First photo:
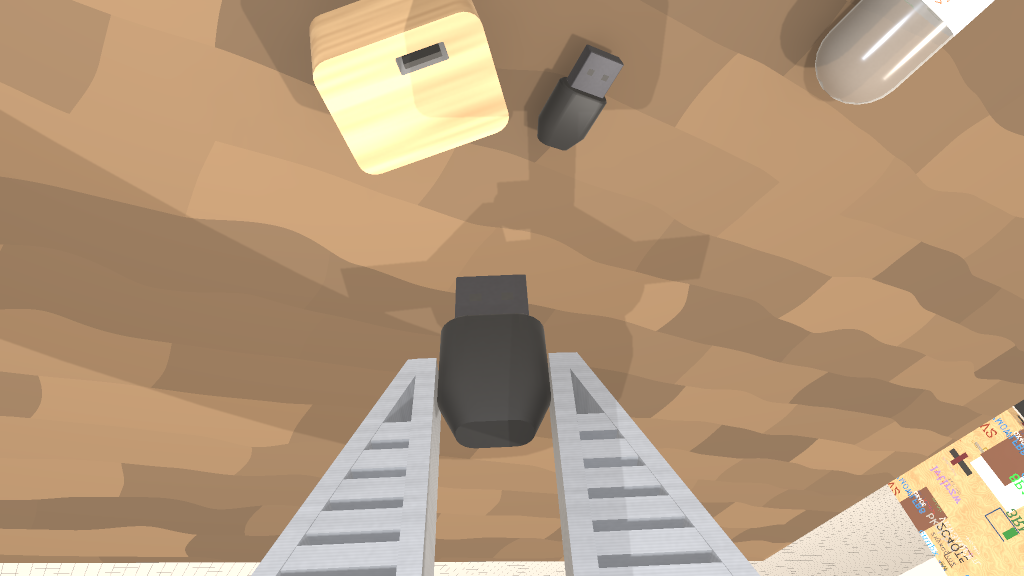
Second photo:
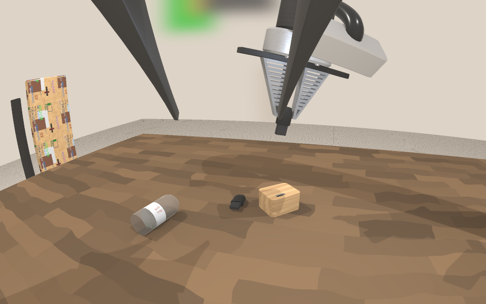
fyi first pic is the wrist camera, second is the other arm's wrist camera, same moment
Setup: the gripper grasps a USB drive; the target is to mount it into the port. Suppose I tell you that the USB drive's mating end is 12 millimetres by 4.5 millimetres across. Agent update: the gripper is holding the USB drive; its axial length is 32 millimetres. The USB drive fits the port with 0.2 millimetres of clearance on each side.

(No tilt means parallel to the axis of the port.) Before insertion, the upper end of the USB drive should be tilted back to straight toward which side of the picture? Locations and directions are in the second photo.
Left
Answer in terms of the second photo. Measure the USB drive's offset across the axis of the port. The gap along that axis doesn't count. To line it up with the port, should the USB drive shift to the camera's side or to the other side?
the camera's side
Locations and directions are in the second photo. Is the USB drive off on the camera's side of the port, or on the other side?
the other side
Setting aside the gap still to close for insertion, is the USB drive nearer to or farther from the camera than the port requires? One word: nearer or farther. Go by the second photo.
farther
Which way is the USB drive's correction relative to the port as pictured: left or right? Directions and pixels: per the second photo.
Right
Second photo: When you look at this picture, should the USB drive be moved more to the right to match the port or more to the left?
right
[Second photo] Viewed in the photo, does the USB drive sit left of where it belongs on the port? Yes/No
Yes
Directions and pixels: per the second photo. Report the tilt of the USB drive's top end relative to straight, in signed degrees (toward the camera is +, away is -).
+2°
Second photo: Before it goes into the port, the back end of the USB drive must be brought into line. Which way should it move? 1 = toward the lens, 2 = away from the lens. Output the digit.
2
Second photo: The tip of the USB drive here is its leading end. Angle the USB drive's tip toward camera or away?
toward
